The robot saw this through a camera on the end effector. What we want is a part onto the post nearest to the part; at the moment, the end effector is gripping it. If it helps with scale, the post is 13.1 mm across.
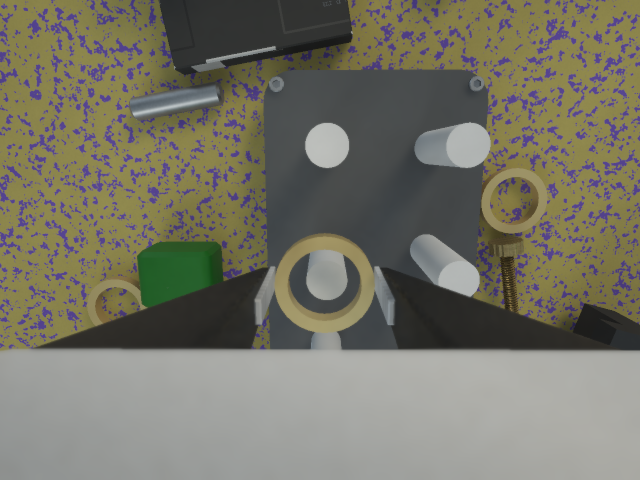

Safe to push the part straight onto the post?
Yes. It's lined up and straight, so guide it straight on.
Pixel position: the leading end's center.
(324, 280)
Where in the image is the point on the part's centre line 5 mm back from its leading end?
(324, 285)
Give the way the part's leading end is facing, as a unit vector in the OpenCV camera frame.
[0.01, -0.19, 0.98]
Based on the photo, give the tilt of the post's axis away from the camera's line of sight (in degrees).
17
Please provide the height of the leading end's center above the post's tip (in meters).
0.008
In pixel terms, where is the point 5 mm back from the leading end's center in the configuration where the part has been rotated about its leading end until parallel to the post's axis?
(324, 285)
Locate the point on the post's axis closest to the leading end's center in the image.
(326, 288)
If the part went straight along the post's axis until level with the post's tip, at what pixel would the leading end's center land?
(324, 273)
